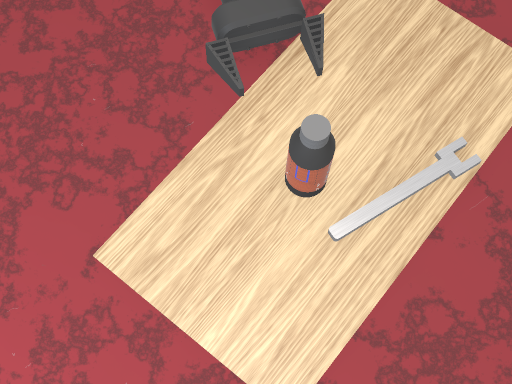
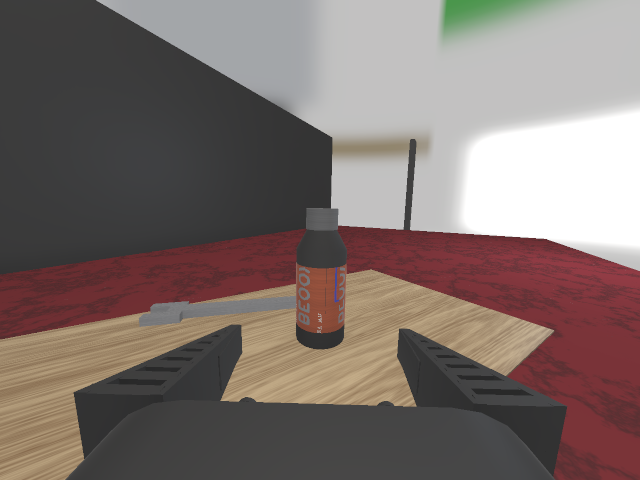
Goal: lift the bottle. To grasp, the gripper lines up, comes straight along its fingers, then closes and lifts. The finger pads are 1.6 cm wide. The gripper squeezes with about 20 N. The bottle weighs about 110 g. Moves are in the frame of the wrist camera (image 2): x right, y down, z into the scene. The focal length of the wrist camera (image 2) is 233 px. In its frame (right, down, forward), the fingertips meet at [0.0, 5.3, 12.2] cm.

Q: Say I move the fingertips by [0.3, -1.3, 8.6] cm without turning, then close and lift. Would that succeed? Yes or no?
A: Yes

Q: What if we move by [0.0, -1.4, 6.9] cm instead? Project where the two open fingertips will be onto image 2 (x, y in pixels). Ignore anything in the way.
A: [269, 286] and [369, 288]

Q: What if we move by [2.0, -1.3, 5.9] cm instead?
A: [292, 290] and [398, 293]
